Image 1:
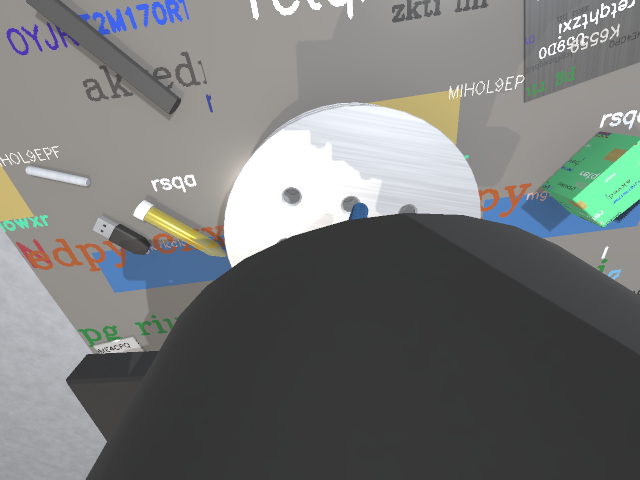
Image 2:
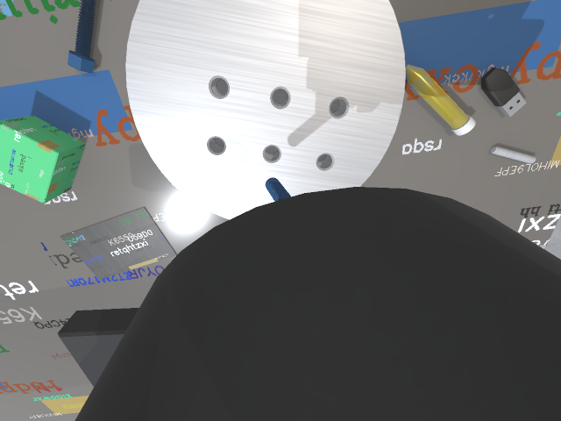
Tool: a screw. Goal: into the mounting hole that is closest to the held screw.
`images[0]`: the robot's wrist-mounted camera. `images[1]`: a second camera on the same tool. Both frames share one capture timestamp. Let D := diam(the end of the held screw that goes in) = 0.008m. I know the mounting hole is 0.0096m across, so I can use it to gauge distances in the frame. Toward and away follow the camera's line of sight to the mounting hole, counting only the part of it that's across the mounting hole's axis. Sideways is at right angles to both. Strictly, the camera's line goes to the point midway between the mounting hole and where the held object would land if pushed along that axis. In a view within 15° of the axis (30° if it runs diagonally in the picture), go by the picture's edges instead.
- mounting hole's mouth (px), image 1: [350, 205]
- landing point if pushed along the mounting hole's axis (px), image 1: [352, 191]
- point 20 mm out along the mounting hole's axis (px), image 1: [355, 219]
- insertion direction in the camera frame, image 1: [-0.02, -0.46, 0.89]
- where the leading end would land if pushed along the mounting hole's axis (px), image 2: [271, 167]
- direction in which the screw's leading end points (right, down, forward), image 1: [0.23, -0.45, 0.86]
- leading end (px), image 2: [272, 183]

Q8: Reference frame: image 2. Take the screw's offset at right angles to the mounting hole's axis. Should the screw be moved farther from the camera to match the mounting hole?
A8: No

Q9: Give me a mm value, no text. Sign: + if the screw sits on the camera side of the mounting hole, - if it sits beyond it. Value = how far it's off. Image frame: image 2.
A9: -8.6
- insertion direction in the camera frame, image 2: [-0.02, -0.46, 0.89]
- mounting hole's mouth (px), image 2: [272, 154]
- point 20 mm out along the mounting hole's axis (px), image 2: [272, 163]
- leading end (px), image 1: [360, 210]
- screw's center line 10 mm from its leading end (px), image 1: [358, 217]
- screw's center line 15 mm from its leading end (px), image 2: [279, 194]
